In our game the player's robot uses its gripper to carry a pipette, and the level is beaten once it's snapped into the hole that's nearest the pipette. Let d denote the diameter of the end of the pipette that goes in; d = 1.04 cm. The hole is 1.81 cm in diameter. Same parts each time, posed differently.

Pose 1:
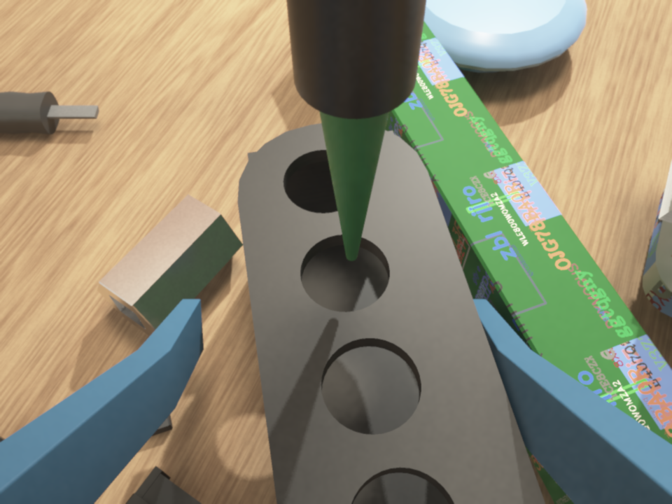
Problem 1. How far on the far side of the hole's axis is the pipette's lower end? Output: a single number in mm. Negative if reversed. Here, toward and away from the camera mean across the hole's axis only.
-2
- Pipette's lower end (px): (351, 256)
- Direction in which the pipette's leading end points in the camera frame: [0.02, 0.53, 0.85]

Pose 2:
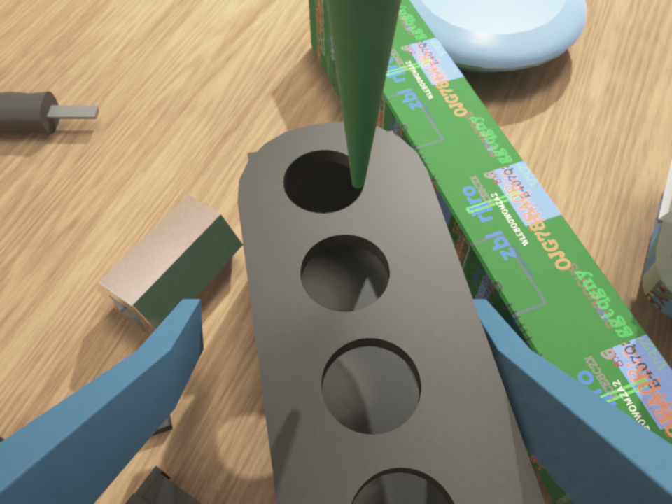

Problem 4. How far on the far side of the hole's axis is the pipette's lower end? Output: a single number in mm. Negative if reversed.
2
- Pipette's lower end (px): (358, 183)
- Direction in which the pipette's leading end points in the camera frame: [0.02, 0.53, 0.85]

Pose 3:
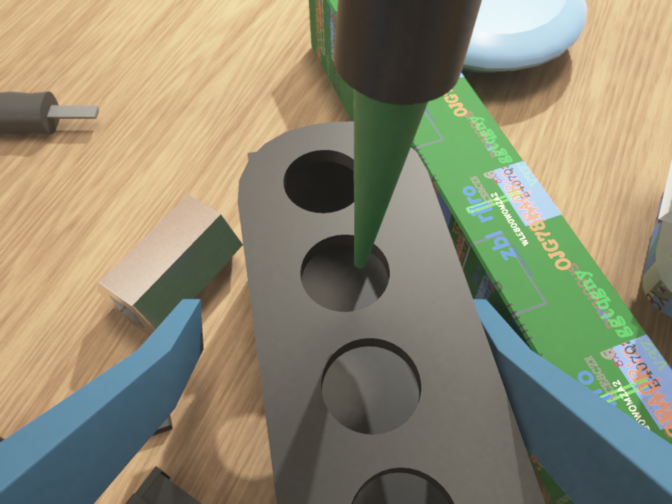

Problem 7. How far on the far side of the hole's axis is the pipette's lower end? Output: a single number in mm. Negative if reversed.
-5
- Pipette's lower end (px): (360, 263)
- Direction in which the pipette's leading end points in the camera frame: [-0.07, 0.57, 0.82]
